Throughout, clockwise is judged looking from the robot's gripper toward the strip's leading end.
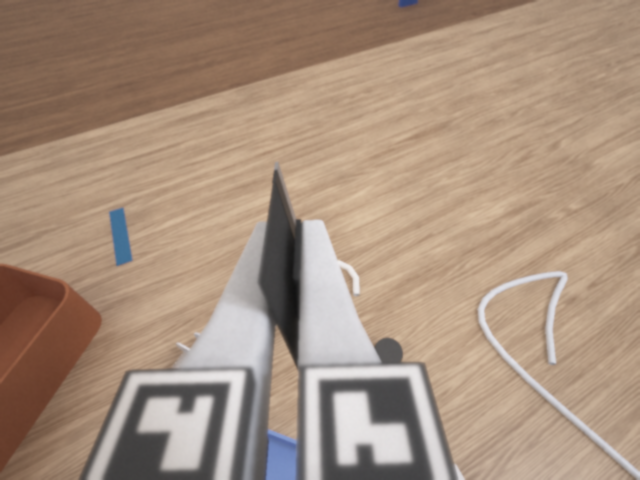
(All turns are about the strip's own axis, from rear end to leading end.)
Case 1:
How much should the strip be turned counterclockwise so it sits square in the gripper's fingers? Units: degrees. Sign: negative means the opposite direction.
-12
